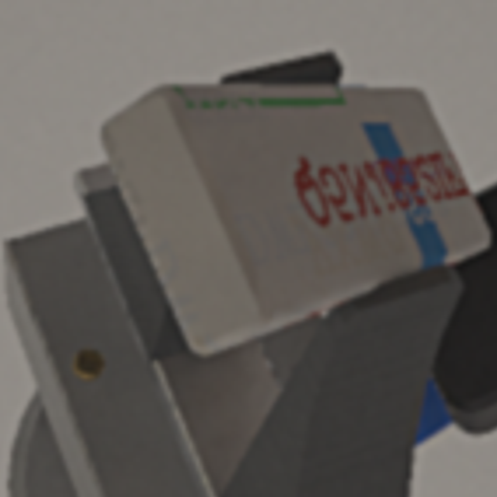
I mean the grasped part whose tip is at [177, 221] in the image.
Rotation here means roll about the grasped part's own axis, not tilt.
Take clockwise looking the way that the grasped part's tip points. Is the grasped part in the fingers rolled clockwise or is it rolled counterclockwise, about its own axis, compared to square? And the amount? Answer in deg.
counterclockwise, 9.9°
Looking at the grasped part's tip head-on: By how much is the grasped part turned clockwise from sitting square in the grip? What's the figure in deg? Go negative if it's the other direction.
9.9
